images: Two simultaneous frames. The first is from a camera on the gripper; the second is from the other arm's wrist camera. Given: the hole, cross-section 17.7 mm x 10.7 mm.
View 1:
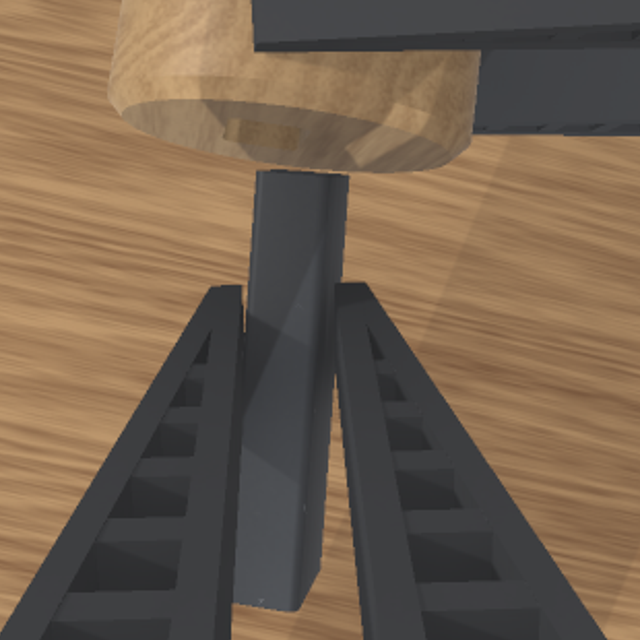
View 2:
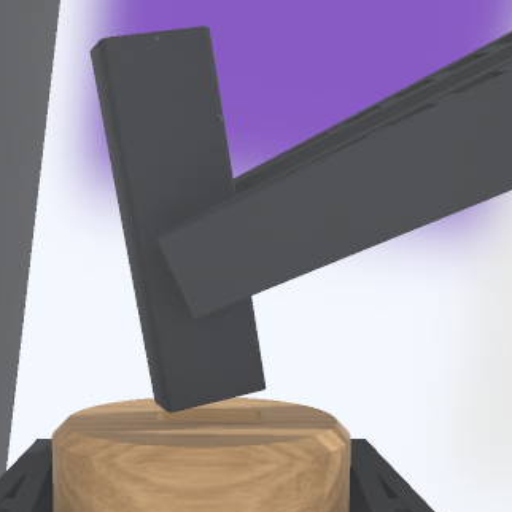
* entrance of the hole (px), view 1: (264, 135)
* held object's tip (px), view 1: (304, 172)
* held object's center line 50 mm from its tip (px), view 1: (277, 543)
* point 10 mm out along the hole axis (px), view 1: (254, 209)
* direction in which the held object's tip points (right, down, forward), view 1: [0.07, -1.00, -0.02]
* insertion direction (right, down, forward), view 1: [0.13, -0.98, 0.15]
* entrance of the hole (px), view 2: (209, 414)
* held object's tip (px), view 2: (210, 395)
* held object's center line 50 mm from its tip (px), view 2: (155, 76)
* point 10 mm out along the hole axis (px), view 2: (209, 355)
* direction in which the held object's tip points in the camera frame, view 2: [0.17, 0.96, 0.20]
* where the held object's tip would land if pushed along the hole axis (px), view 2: (210, 421)
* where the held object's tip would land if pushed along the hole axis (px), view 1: (308, 141)
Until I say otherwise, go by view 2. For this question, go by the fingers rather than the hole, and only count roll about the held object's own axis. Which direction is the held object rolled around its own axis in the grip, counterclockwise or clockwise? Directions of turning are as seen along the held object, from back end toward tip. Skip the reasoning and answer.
counterclockwise
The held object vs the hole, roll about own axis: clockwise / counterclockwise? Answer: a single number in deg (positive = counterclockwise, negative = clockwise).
18.0
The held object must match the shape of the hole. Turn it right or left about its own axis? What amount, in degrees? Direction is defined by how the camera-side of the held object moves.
left, 18.0°
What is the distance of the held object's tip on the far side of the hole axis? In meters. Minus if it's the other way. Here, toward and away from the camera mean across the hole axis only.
-0.0060
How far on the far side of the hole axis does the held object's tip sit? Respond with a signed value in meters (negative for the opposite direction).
-0.0060
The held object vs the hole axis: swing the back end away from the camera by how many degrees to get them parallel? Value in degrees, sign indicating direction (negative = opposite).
4.5
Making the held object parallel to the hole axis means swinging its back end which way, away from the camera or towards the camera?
away
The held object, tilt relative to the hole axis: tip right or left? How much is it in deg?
right, 9.5°
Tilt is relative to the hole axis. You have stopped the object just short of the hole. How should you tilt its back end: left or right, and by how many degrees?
Right, 9.5°
